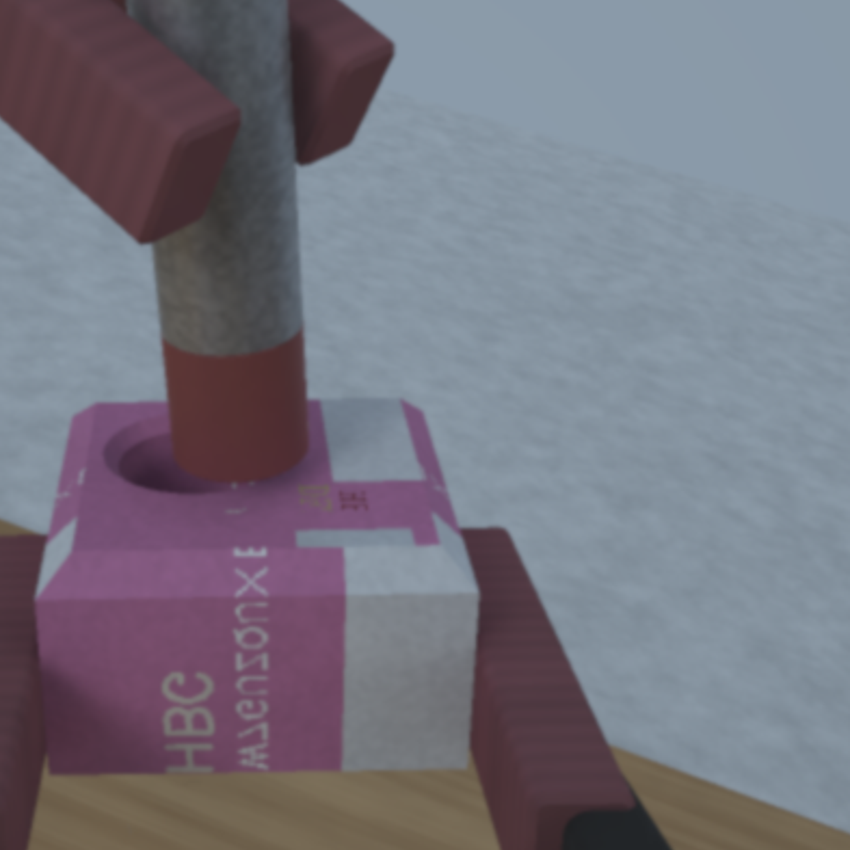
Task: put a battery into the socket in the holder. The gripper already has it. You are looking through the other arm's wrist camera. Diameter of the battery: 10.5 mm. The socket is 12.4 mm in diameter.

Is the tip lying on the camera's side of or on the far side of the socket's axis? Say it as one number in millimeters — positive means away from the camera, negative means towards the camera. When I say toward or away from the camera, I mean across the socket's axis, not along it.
-3.5
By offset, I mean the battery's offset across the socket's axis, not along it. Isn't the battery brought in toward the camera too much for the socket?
Yes
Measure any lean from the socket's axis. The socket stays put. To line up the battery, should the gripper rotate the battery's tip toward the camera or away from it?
Rotate the tip 3.8° toward the camera.
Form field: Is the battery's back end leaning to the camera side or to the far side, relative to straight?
The back end leans 3.8° to the camera side.
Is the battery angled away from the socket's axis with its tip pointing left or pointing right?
Right
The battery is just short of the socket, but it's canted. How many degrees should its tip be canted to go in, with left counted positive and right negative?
+3.3°
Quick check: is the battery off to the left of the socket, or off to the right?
It's off to the right.
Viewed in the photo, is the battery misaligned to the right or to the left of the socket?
Right
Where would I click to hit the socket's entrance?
(196, 450)
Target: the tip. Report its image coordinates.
(241, 450)
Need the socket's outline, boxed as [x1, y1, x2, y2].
[117, 417, 274, 486]
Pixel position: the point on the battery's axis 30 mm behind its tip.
(211, 63)
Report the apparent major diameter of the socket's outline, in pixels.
156 px
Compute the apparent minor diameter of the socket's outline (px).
69 px
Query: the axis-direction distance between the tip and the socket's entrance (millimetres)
1.6 mm
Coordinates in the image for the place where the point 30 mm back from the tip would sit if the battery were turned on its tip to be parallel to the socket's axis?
(237, 55)
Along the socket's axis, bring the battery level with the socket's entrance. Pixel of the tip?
(241, 469)
